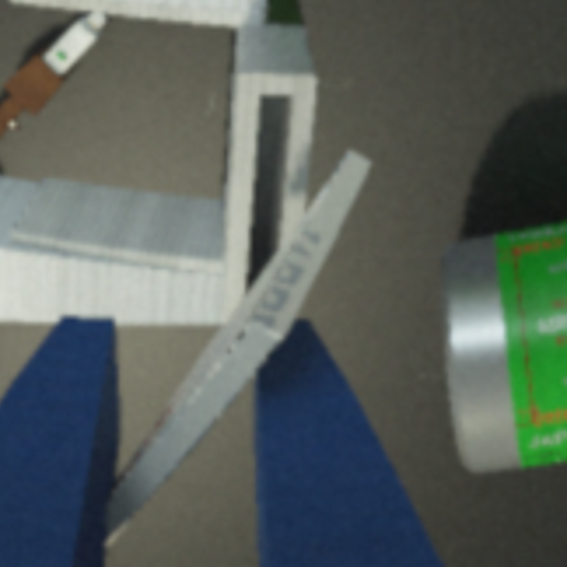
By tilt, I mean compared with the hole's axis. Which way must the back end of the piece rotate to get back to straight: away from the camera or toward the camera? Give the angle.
Away from the camera, 9°
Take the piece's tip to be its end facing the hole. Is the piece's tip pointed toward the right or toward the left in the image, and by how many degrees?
Toward the right, 16°
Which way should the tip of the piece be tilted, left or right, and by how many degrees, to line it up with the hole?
Left, 16 degrees
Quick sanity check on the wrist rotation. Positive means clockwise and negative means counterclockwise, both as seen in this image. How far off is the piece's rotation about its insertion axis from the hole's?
26°
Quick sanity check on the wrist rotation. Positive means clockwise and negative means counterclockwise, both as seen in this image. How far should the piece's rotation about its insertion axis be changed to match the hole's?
-26°
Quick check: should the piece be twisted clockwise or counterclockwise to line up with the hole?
counterclockwise
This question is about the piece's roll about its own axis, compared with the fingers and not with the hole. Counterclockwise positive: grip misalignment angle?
-31°
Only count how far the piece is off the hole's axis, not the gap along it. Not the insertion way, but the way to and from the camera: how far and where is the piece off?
1.1 mm too close to the camera
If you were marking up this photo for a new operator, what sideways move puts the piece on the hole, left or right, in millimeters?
Left, 1.5 mm
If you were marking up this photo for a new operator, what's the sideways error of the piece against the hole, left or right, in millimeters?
Right, 1.5 mm
